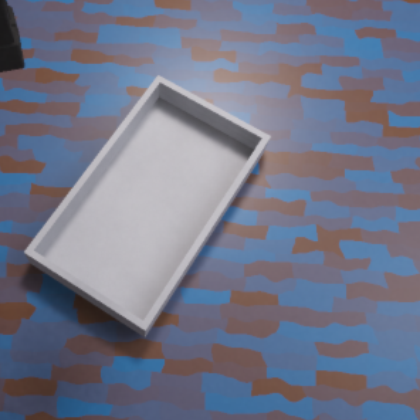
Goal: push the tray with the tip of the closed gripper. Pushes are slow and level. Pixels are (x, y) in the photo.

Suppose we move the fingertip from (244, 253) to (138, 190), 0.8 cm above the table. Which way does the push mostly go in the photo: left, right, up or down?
left

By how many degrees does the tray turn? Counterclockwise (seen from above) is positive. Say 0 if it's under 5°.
0
